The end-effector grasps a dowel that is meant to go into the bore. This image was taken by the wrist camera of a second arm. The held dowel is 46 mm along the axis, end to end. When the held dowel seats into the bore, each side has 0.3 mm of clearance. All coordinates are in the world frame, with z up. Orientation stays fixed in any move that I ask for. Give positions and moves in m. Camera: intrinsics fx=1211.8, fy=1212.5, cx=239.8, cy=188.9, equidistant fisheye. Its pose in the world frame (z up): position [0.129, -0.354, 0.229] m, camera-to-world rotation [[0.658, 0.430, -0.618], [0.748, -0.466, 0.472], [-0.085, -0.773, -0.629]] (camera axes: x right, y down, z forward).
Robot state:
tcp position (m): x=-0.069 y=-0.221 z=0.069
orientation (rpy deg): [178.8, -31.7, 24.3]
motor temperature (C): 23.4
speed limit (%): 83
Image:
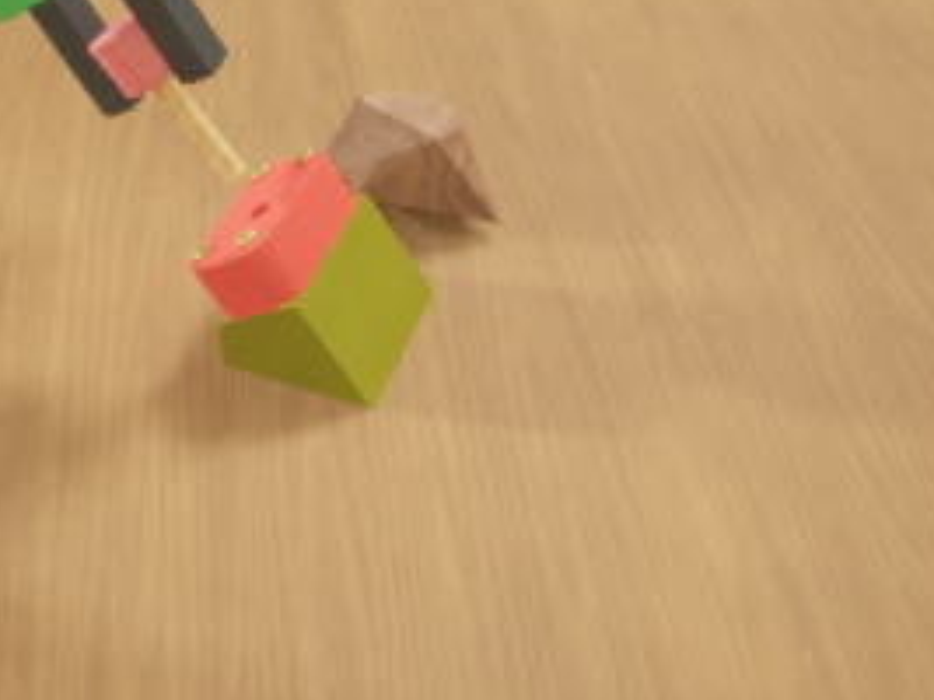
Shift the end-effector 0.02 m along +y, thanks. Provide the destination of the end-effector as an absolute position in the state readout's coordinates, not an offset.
x=-0.069 y=-0.201 z=0.069
